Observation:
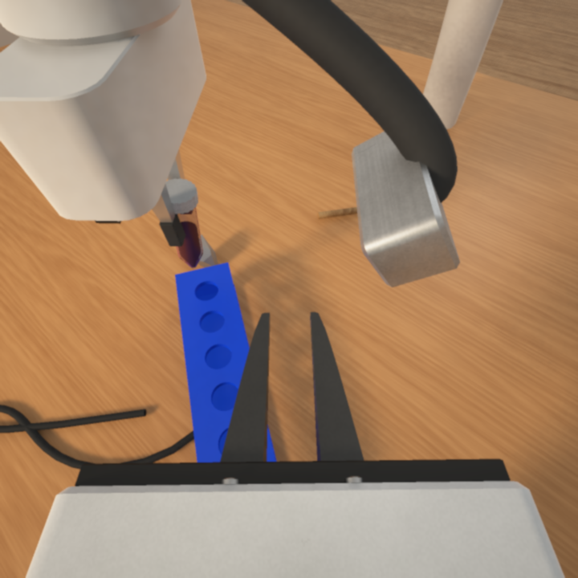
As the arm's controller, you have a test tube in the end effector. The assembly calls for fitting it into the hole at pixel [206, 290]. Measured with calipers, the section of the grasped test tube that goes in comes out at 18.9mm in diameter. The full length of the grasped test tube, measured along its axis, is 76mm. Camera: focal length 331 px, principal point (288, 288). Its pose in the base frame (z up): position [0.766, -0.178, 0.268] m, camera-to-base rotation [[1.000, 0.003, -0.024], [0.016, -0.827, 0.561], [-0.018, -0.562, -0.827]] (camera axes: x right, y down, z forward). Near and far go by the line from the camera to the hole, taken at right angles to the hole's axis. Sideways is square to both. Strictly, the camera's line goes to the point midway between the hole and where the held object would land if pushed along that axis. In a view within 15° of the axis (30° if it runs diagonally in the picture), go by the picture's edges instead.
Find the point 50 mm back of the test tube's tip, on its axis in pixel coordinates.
(183, 221)
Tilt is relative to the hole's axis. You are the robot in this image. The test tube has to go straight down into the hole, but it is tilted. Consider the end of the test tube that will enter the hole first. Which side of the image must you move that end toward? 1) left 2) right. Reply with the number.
2
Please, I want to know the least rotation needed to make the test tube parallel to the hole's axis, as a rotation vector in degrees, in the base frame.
[0, -7, 0]
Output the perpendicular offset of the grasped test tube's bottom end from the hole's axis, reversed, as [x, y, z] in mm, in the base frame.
[8.1, -11.3, 0.0]
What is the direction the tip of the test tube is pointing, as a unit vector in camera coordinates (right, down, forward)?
[-0.10, 0.56, 0.82]
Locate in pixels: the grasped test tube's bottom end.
(193, 266)
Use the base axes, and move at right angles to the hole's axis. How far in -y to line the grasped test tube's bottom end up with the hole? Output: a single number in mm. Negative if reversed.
11.3
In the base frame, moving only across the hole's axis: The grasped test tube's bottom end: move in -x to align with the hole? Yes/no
No
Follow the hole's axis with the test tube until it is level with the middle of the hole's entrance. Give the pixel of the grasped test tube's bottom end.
(199, 279)
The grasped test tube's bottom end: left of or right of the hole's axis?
Left
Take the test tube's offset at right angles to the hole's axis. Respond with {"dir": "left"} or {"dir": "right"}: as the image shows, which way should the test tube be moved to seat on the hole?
{"dir": "right"}
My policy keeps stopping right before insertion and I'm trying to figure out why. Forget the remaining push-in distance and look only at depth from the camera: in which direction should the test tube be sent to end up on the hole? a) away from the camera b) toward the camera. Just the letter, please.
b
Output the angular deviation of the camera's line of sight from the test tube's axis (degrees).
38.7 degrees
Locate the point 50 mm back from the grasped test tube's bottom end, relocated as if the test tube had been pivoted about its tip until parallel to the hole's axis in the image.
(174, 220)
